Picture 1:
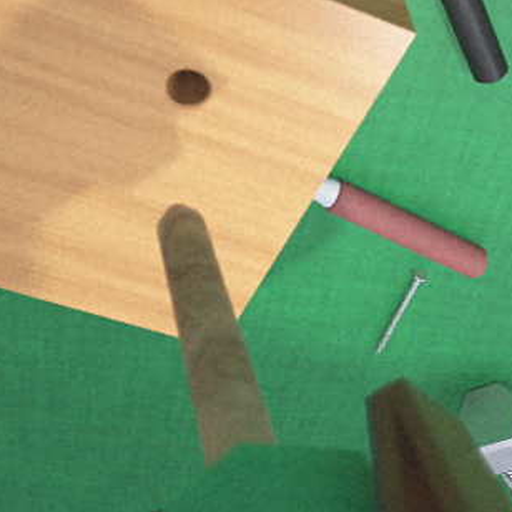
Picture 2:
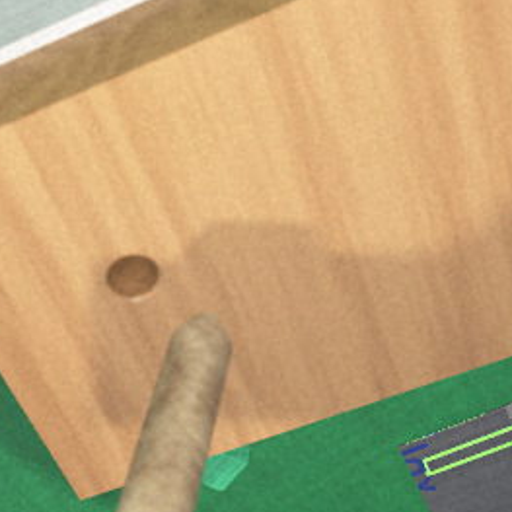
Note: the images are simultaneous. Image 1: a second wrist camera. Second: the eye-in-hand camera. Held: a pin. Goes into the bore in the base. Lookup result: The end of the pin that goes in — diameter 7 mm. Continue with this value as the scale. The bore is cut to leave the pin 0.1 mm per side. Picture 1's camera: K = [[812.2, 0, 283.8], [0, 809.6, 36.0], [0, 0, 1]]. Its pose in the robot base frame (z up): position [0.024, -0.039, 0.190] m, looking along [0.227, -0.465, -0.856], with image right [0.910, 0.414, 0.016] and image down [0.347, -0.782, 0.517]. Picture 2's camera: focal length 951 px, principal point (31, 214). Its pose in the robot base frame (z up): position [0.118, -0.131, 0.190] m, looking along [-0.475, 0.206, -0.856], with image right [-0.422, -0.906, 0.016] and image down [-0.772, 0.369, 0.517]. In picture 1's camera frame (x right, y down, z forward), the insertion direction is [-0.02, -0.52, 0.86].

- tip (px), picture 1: (177, 213)
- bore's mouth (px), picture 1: (187, 89)
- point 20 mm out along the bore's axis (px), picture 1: (175, 170)
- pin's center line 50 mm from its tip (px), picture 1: (250, 484)
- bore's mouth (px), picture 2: (133, 278)
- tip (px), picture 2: (207, 323)
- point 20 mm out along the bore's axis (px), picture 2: (151, 373)
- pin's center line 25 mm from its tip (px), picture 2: (164, 477)
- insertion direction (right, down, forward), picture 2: [-0.02, -0.52, 0.86]
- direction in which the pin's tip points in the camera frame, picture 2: [0.31, -0.51, 0.80]
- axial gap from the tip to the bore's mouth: 0.0190 m
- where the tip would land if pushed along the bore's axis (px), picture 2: (182, 237)
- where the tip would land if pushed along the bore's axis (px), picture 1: (188, 134)
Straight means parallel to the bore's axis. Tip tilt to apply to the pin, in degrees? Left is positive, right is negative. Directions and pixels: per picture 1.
-11°
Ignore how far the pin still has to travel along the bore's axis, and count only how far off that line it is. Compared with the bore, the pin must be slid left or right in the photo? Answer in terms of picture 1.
Left
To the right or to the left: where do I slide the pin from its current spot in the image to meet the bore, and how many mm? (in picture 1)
To the left, 1.2 mm
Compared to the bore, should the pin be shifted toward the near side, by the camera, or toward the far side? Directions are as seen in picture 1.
Toward the near side, 9.1 mm.
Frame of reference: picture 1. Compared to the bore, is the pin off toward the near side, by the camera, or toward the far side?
Toward the far side, 9.1 mm.
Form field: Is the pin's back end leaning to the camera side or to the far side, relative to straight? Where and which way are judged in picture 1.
The back end leans 16° to the camera side.
